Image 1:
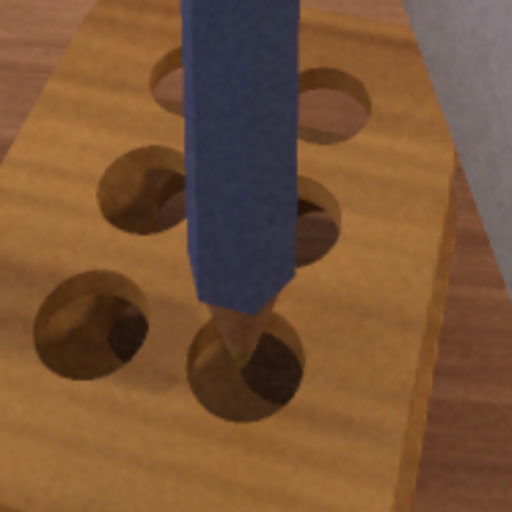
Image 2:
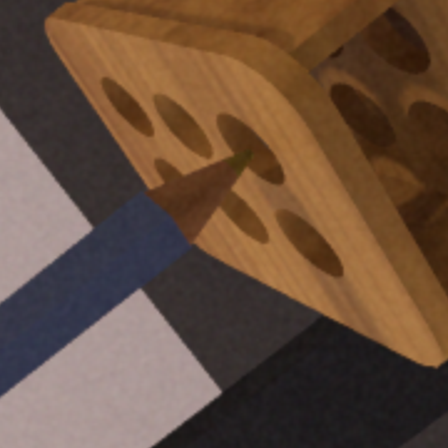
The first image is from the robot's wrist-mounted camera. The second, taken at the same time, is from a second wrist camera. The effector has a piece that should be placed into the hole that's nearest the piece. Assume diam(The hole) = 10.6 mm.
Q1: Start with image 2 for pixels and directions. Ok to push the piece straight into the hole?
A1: Yes. It's lined up and straight, so slide it straight in.
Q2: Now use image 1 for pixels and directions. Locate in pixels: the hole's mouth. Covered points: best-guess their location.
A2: (245, 361)
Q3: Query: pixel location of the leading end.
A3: (241, 362)
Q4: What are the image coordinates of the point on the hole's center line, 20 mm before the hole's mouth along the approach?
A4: (243, 195)
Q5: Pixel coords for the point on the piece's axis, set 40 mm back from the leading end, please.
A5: (239, 7)
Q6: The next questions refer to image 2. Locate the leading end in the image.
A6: (251, 152)
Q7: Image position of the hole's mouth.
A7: (249, 149)
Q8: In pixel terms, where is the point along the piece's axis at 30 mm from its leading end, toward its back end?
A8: (37, 320)
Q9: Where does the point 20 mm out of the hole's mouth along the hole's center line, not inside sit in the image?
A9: (106, 263)
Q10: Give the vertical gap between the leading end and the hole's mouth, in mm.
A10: 0.2 mm
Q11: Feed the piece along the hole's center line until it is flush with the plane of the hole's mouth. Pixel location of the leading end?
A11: (252, 151)
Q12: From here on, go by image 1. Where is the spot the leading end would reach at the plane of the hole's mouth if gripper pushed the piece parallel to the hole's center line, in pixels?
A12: (241, 363)
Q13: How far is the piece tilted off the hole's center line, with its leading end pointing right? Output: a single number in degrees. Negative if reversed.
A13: 0
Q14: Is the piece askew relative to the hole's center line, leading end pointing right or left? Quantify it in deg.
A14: 0°
